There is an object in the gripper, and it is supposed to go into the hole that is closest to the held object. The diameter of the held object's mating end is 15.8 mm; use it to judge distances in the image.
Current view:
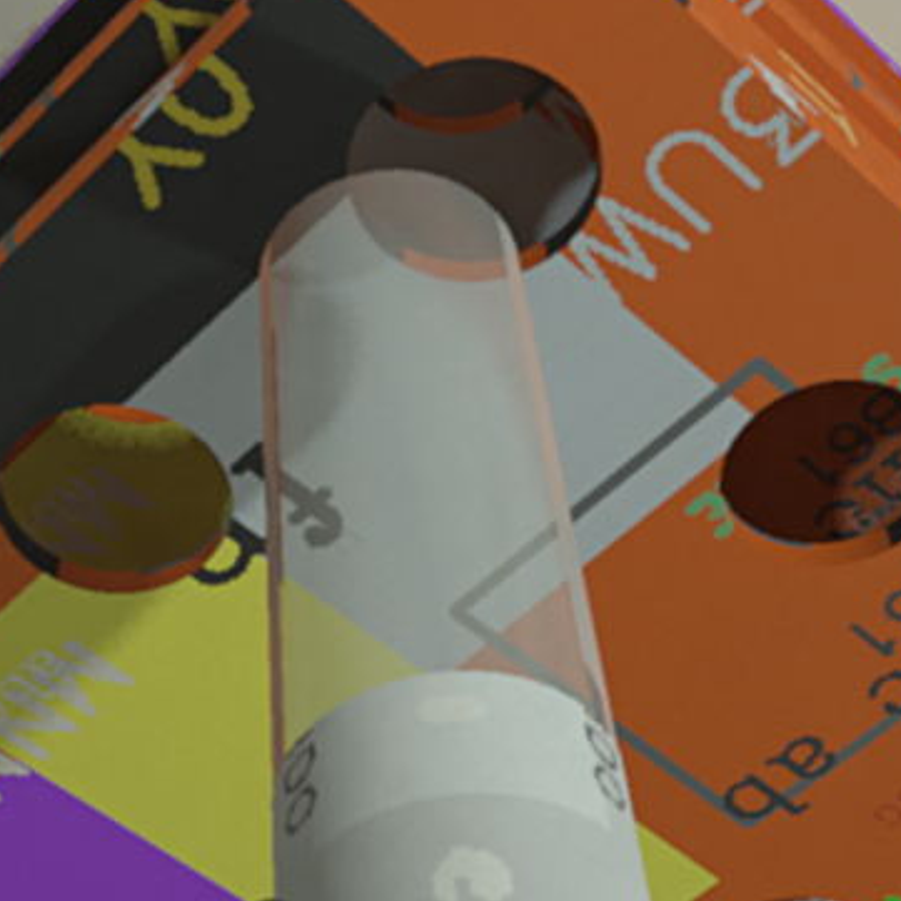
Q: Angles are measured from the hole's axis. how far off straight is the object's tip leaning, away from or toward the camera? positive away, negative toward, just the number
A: -3°
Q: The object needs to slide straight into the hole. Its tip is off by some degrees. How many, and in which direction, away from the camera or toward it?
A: 3 degrees, toward the camera.
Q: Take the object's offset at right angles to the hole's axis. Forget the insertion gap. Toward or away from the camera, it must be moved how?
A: Toward the camera
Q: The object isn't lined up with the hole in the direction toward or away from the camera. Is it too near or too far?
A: Too far
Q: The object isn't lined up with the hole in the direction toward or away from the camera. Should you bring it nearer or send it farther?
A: Nearer
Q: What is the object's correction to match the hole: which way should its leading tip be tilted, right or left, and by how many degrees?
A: Right, 2 degrees
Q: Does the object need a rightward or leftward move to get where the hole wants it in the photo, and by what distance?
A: Rightward, 5.9 mm
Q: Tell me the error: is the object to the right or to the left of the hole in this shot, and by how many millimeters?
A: To the left, 5.9 millimeters
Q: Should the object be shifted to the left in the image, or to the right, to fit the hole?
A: It should be shifted to the right.
